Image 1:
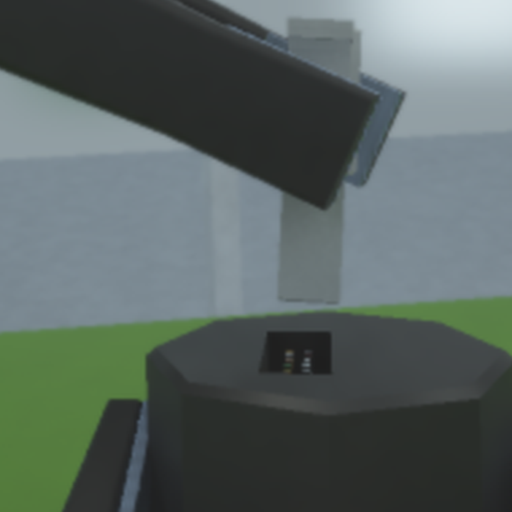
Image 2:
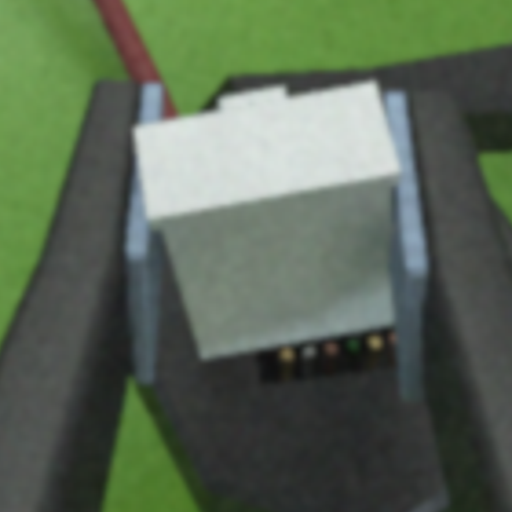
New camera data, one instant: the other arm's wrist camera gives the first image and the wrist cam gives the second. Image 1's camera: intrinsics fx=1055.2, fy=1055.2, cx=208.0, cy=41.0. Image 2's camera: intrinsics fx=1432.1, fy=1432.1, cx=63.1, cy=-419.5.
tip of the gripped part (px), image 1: (307, 292)
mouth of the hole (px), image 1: (297, 350)
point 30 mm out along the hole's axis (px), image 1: (291, 68)
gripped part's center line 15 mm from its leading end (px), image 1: (313, 156)
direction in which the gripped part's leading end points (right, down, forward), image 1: [-0.05, 0.99, -0.10]
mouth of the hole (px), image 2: (351, 327)
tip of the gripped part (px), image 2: (291, 303)
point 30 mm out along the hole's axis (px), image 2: (367, 200)
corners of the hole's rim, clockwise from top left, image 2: (246, 298), (438, 272), (461, 358), (261, 385)
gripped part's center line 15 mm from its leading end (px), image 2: (278, 231)
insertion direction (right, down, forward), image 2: [0.10, 0.69, 0.72]
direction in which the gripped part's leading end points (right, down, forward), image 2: [0.18, 0.72, 0.67]
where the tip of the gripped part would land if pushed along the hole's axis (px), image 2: (290, 321)
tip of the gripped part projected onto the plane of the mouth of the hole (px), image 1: (308, 339)
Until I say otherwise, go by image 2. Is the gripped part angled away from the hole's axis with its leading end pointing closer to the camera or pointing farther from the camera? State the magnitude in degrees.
2 degrees closer
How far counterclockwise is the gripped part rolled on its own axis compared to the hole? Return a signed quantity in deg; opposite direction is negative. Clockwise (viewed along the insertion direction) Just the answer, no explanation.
1
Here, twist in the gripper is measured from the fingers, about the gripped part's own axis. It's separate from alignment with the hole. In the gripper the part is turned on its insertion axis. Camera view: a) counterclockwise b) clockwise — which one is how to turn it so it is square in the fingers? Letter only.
b
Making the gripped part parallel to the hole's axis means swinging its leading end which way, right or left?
left
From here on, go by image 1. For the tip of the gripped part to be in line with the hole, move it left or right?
left
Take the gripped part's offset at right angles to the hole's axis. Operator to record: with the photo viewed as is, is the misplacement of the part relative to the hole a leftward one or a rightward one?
Rightward
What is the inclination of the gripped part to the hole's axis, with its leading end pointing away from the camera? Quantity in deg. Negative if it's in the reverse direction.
-4
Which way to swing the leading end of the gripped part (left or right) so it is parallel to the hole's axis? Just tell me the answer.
right
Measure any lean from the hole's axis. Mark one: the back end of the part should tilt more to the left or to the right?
left
